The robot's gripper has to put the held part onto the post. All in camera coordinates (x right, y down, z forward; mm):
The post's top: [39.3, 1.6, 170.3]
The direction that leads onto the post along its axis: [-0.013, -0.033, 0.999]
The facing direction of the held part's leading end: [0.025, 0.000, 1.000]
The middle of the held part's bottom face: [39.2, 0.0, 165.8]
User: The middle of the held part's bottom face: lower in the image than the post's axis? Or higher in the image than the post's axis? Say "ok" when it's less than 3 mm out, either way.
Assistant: ok

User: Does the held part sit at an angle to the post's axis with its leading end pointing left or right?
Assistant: right

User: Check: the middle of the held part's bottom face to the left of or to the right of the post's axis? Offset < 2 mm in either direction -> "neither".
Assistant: neither

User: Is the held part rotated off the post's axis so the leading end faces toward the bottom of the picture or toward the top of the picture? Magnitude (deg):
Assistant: down, 2°
